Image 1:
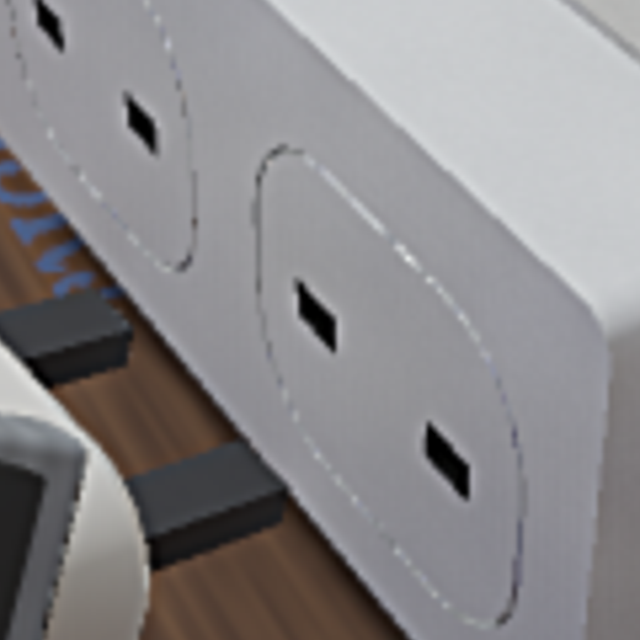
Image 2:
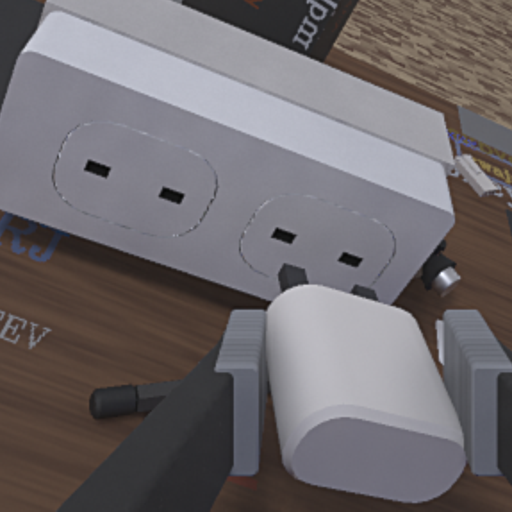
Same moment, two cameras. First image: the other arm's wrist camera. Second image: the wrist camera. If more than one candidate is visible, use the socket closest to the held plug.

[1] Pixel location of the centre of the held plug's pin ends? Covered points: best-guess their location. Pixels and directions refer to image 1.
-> [188, 399]

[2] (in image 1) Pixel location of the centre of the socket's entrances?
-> [378, 386]

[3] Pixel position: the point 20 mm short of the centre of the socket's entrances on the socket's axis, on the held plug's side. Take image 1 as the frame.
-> [173, 470]

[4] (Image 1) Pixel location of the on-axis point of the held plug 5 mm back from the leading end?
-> [136, 416]

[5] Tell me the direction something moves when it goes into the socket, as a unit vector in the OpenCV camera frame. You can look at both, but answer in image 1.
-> [0.81, -0.31, 0.50]

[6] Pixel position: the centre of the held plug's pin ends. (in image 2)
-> [326, 281]

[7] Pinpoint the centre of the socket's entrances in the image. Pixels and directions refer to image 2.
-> [317, 248]

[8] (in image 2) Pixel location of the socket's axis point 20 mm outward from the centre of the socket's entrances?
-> [316, 302]

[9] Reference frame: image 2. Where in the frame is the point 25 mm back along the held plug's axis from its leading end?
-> [347, 350]

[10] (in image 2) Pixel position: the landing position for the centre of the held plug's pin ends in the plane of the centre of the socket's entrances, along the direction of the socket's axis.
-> [326, 232]

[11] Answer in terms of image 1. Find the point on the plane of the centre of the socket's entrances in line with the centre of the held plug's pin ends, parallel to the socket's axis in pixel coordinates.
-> [377, 325]

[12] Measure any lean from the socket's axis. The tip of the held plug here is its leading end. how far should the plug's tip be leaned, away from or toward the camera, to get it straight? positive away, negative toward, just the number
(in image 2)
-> -8°

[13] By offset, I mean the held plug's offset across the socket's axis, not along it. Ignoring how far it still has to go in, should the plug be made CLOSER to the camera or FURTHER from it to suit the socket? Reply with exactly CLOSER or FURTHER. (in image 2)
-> FURTHER

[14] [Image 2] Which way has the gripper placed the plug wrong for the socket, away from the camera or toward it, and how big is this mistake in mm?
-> Toward the camera, 6 mm.

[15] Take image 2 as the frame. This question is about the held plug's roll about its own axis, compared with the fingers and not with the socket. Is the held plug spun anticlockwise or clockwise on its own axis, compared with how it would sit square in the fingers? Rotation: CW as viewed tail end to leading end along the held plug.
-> Clockwise

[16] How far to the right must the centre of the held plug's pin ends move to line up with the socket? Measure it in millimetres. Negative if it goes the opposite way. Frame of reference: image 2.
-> -3

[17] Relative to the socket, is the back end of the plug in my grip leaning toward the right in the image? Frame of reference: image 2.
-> Yes
